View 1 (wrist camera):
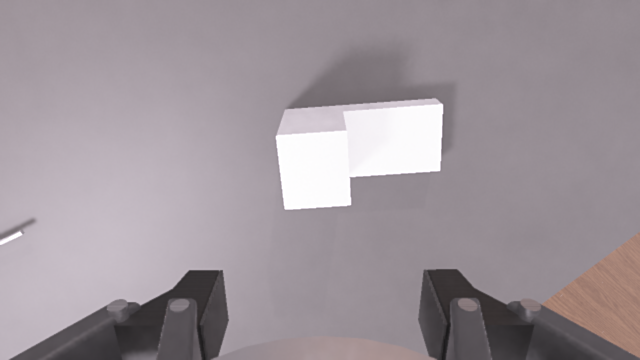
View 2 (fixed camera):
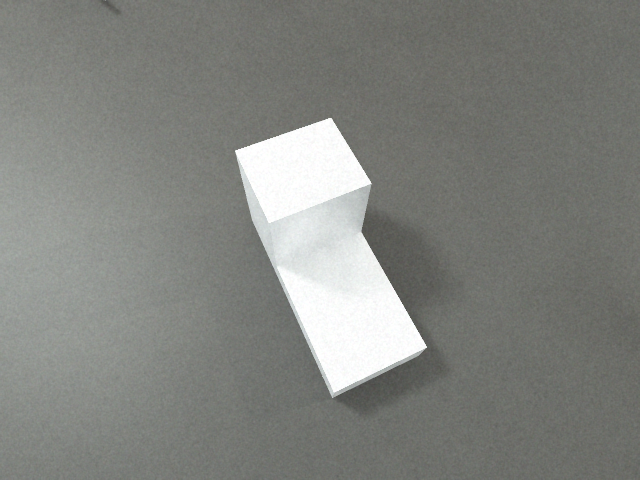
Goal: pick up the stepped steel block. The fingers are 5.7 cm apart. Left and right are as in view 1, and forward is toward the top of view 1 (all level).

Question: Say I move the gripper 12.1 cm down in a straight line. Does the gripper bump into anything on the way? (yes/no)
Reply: no
